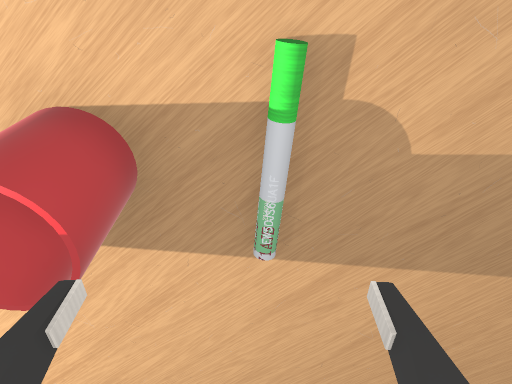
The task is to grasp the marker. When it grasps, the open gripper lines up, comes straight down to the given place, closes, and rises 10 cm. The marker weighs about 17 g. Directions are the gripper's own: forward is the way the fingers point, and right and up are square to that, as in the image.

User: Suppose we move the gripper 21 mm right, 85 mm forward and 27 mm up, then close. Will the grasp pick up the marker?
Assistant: No.
